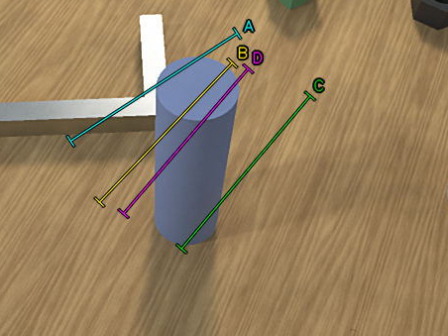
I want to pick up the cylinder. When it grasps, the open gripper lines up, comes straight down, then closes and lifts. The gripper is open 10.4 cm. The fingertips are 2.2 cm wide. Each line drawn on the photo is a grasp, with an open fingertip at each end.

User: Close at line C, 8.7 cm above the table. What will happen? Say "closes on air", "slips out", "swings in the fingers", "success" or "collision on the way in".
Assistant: closes on air
